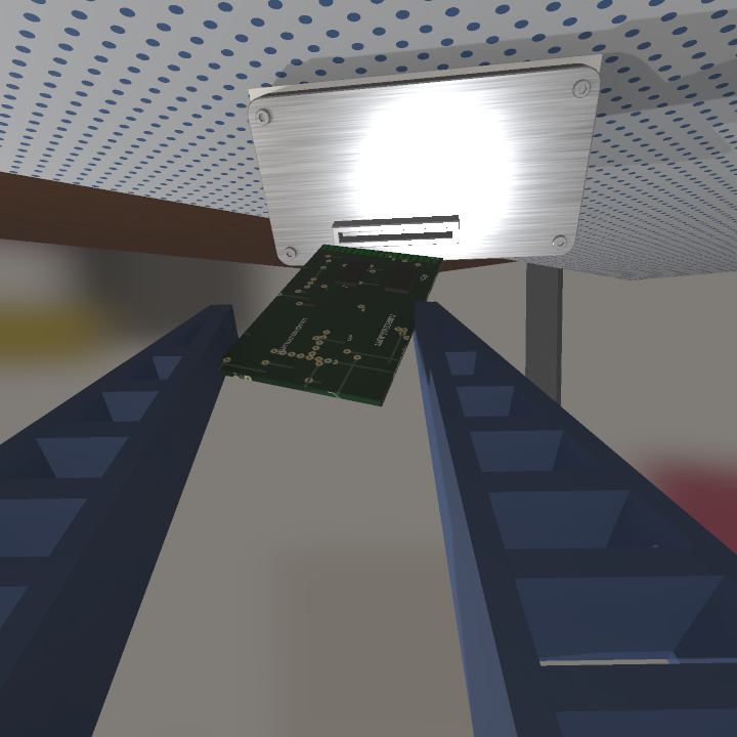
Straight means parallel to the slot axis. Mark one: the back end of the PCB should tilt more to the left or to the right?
right

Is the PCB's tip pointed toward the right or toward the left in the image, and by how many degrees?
Toward the right, 9°

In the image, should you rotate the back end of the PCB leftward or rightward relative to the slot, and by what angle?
Rightward, 9°

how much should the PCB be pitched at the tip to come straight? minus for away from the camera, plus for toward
-5°

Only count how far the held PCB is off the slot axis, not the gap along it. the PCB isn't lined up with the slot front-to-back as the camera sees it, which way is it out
forward, toward the camera

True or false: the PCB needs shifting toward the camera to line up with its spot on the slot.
False

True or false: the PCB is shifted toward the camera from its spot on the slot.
True

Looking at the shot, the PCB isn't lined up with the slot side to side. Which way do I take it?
Right

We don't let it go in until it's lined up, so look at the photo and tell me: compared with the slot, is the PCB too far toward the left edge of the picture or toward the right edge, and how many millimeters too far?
Toward the left edge, 2.7 mm

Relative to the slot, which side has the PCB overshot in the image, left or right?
Left

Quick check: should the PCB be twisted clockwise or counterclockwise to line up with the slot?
counterclockwise

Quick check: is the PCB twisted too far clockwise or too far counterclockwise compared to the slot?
clockwise
